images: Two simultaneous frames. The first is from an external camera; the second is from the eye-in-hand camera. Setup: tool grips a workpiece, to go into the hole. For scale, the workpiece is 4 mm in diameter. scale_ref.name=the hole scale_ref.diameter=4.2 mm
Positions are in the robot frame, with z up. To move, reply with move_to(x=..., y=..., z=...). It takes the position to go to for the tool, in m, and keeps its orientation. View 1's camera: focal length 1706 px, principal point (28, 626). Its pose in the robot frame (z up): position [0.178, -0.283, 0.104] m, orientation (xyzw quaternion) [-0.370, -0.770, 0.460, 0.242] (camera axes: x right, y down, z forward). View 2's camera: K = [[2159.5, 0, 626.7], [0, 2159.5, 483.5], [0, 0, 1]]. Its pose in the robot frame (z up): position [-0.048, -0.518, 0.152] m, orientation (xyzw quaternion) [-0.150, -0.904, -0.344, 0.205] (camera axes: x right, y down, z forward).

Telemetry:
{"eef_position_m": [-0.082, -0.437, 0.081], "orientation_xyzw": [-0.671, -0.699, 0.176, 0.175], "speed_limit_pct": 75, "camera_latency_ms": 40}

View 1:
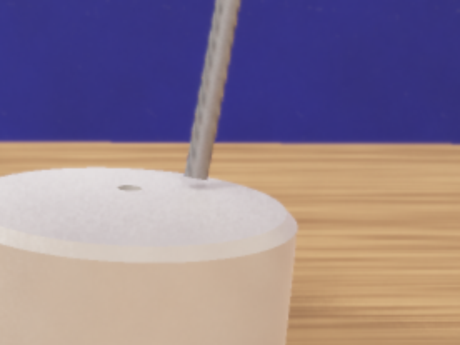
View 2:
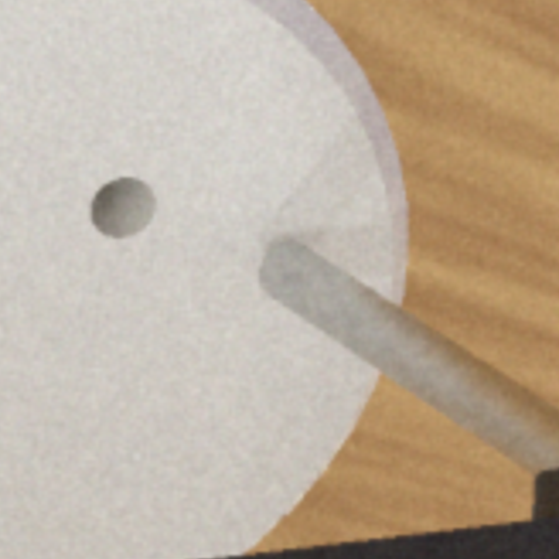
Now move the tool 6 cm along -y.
move_to(x=-0.082, y=-0.497, z=0.081)
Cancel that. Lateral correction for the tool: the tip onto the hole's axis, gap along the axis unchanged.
move_to(x=-0.074, y=-0.445, z=0.081)
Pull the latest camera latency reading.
40 ms
